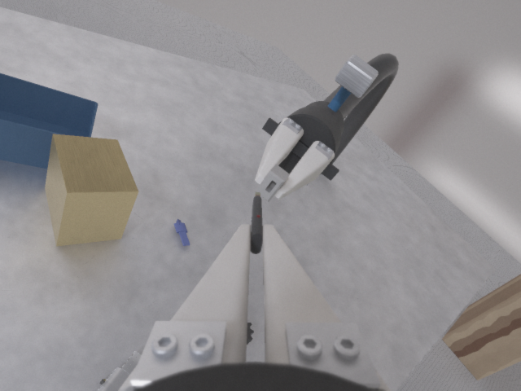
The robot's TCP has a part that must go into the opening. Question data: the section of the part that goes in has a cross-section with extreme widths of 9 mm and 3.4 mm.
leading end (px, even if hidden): (256, 198)
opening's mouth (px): (270, 186)
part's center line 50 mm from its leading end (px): (256, 234)
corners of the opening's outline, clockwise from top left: (272, 180), (276, 183), (269, 193), (264, 189)
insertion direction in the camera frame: [0.34, -0.38, 0.86]
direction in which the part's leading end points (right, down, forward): [0.01, -0.35, 0.94]
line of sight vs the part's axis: 21 deg
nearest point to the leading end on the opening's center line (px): (261, 198)
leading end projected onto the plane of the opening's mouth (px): (266, 186)
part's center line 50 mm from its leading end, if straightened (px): (224, 236)
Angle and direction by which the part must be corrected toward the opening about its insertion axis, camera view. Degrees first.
25° clockwise
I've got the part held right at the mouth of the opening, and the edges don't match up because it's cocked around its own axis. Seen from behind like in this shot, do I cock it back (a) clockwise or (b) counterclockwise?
a
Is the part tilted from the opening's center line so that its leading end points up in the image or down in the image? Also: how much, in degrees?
down, 3 deg
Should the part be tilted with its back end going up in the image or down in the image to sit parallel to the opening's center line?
down
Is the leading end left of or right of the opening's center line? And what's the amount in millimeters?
left, 3 mm
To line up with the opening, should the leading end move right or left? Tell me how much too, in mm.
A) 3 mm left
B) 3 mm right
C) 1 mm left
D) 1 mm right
B
